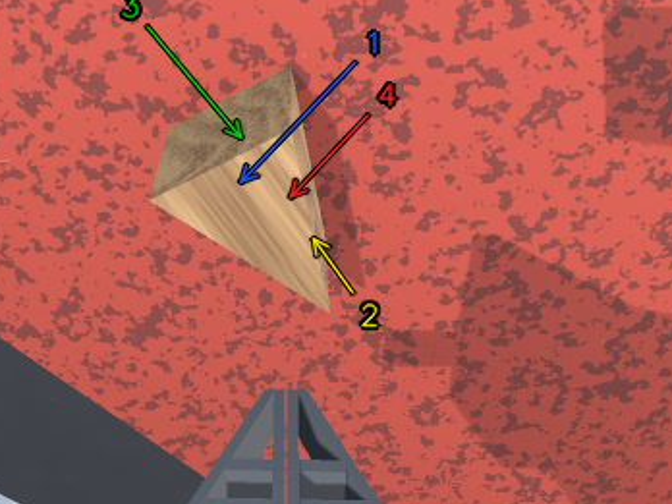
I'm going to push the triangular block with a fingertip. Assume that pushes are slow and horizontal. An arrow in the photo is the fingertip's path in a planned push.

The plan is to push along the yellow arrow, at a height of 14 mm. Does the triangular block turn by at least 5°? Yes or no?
No
